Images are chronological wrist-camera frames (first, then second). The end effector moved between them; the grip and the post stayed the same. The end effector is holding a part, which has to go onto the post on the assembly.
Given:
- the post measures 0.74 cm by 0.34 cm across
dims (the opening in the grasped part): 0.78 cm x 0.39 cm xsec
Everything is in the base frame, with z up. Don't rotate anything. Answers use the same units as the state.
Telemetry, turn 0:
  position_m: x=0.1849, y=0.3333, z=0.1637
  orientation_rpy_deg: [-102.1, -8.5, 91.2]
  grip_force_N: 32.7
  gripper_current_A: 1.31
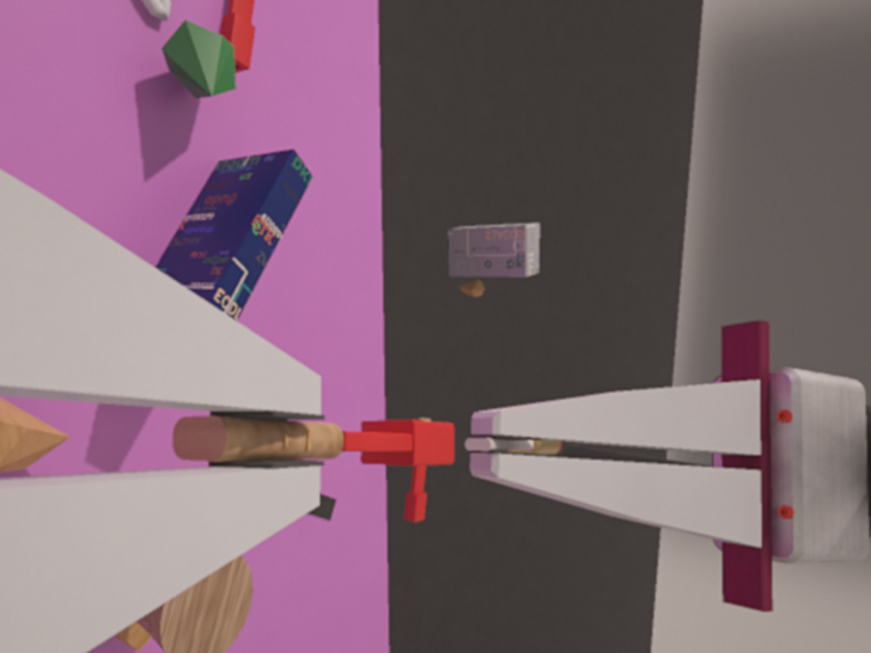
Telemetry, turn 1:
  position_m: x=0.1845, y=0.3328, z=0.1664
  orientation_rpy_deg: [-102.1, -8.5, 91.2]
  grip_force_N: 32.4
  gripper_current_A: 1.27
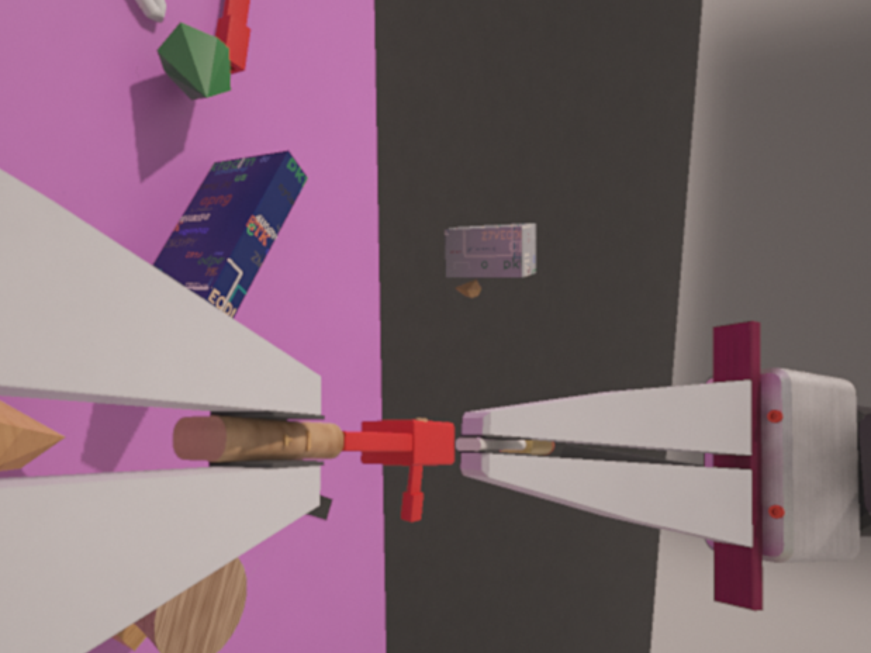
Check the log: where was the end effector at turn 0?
x=0.1849, y=0.3333, z=0.1637
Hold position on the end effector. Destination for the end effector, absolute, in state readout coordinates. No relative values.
x=0.1845, y=0.3328, z=0.1664
